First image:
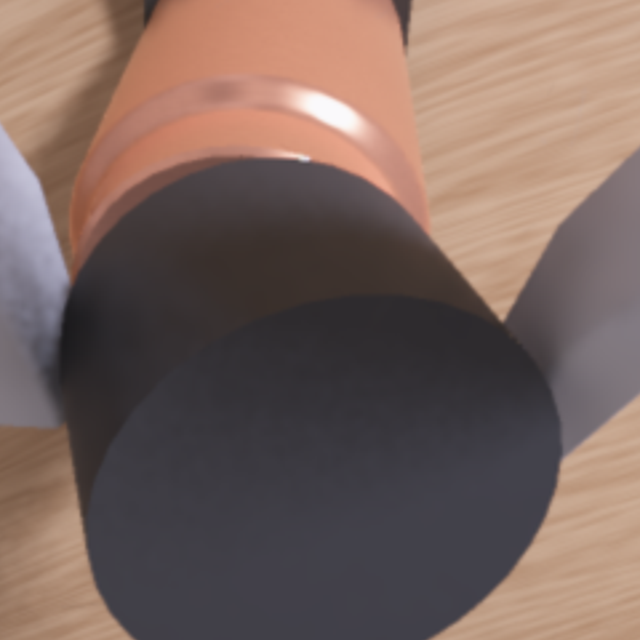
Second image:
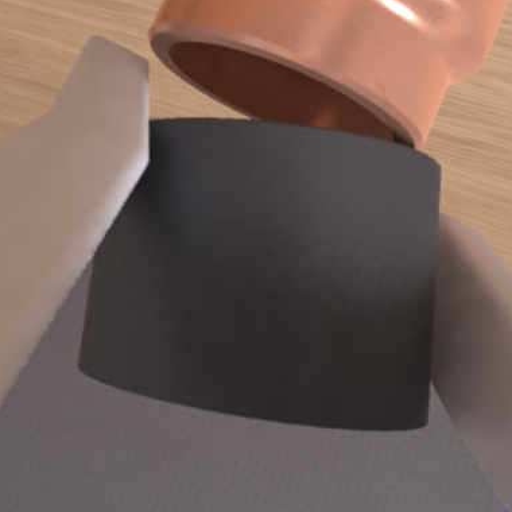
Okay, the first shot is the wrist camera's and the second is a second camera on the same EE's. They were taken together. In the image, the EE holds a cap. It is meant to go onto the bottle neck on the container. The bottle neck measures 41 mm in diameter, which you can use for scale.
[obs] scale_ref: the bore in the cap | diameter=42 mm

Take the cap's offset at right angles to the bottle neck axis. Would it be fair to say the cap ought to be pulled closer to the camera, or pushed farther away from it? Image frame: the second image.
pulled

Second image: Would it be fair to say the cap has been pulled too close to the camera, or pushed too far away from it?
pushed

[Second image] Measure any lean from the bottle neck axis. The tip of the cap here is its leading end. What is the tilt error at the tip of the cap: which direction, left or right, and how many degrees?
Left, 17.3°

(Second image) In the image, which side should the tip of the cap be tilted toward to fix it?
Right

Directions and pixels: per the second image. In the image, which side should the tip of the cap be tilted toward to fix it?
Right

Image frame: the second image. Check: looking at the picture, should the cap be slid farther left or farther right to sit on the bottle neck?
Farther left

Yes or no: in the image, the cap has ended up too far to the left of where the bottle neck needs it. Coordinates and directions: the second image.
No
